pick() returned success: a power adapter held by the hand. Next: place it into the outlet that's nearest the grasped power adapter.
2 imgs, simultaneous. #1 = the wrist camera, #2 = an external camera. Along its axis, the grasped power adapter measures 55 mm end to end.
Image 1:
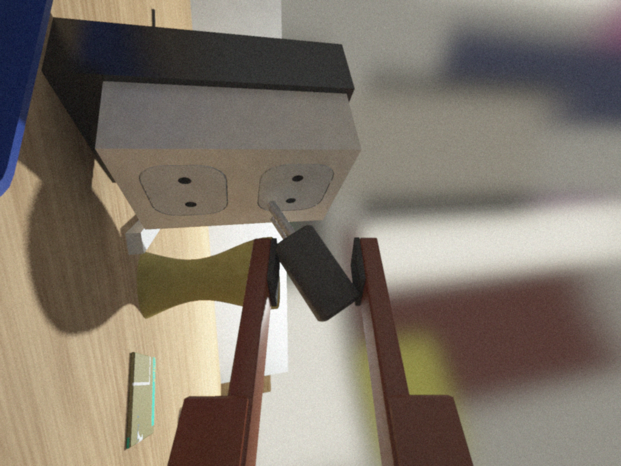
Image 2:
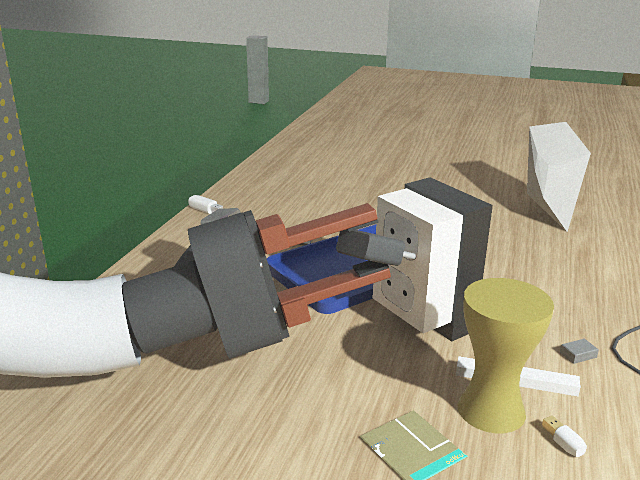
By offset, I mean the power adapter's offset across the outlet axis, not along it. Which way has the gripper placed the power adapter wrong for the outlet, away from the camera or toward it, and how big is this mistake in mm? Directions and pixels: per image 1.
Away from the camera, 8.2 mm.
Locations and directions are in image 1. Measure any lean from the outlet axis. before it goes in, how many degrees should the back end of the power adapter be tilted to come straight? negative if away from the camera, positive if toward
+6.8°
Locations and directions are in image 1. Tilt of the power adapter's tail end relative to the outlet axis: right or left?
right
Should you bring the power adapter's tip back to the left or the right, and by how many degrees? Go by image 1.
The right, 24.5°
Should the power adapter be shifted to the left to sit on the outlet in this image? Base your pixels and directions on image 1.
No
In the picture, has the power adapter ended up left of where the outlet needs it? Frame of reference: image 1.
Yes
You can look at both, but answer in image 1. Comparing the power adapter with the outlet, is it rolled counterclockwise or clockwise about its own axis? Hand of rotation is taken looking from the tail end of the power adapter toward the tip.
counterclockwise
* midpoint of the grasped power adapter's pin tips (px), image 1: [271, 210]
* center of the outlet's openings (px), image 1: [294, 190]
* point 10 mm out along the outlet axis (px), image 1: [297, 209]
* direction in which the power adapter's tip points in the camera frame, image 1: [-0.55, -0.81, 0.21]
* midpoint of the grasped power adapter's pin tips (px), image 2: [404, 254]
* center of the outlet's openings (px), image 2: [400, 235]
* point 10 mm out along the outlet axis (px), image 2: [390, 239]
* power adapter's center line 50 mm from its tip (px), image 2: [357, 243]
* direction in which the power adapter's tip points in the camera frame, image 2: [0.73, 0.16, 0.67]
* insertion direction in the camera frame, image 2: [0.83, -0.24, 0.51]
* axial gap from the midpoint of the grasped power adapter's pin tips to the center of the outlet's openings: 4.5 mm
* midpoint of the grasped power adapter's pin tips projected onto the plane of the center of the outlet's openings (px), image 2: [408, 252]
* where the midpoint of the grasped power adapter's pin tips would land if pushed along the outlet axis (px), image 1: [270, 202]
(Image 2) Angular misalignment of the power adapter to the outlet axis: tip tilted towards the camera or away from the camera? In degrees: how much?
away, 15.9 deg
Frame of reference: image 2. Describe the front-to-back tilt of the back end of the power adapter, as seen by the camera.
Leaning toward the camera
